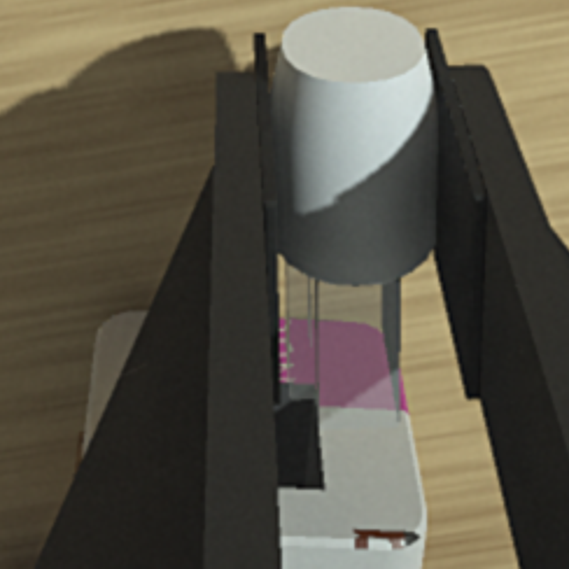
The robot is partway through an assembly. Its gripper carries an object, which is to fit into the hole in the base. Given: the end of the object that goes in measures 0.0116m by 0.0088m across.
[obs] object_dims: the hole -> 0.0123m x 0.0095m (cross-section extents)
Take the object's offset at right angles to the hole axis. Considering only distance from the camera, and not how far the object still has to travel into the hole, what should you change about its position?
Move it farther from the camera
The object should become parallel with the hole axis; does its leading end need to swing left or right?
left
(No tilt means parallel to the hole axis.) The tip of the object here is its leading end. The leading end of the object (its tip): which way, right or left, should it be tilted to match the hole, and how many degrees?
Left, 5°
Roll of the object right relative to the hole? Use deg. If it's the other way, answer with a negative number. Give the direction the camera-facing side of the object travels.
1
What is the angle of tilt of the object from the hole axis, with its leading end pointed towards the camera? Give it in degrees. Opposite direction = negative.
-3
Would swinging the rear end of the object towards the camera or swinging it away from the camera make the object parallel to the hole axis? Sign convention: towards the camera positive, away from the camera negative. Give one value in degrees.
-3
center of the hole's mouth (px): (279, 432)
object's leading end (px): (351, 377)
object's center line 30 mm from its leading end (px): (352, 75)
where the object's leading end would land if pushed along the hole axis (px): (343, 451)
